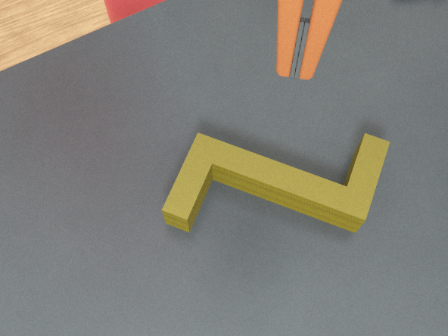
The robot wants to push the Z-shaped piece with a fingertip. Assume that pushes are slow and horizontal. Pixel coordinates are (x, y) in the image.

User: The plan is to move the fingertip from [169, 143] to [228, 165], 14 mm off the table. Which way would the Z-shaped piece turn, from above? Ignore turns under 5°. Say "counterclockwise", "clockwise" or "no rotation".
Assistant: no rotation
